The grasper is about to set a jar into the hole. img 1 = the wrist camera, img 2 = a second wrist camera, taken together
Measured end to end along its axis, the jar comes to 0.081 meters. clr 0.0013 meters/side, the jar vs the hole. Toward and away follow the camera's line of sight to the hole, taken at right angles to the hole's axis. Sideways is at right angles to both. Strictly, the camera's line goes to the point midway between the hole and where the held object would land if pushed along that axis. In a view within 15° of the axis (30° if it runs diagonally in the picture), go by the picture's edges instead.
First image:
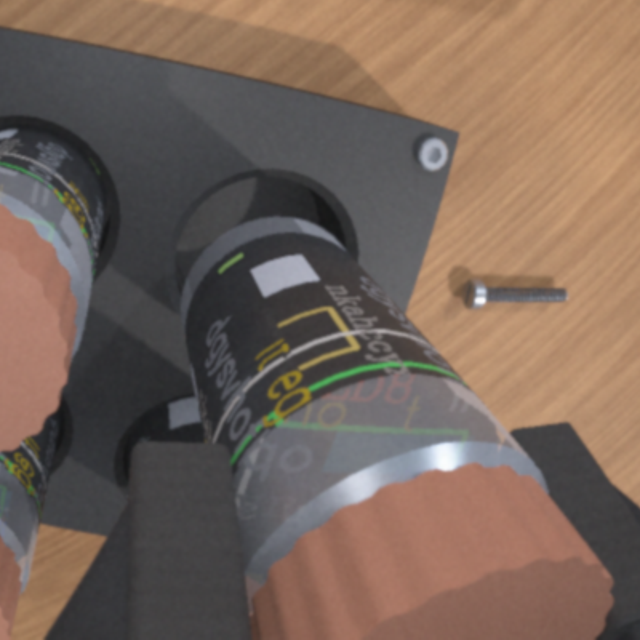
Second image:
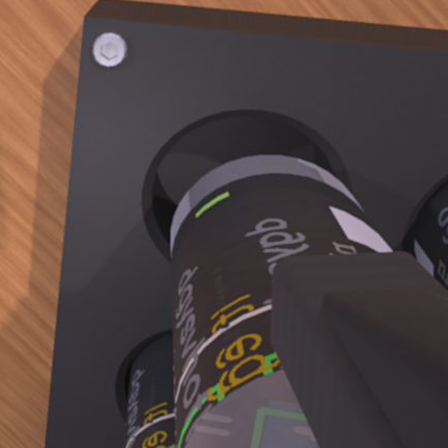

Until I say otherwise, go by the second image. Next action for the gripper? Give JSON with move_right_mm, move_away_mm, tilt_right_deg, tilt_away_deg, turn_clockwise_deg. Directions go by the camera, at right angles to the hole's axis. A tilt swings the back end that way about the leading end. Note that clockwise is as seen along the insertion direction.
{"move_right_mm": -2.2, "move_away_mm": -1.5, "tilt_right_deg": -2, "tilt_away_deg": 1, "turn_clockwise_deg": 0}
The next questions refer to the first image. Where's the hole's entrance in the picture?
(264, 266)
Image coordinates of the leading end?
(268, 299)
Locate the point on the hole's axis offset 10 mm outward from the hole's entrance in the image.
(274, 285)
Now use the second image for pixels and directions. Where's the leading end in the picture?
(263, 236)
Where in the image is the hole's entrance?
(242, 204)
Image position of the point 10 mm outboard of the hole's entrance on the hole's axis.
(248, 229)
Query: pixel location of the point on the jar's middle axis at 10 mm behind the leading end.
(272, 264)
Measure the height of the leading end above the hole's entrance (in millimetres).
11 mm
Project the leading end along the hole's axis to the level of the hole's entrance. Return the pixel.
(256, 209)
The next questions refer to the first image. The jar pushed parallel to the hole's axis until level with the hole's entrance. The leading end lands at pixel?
(258, 278)
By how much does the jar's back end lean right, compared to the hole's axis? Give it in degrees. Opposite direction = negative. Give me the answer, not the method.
+1
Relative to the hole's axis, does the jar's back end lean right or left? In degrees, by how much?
right, 1°
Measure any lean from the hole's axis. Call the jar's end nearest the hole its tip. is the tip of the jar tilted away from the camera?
no
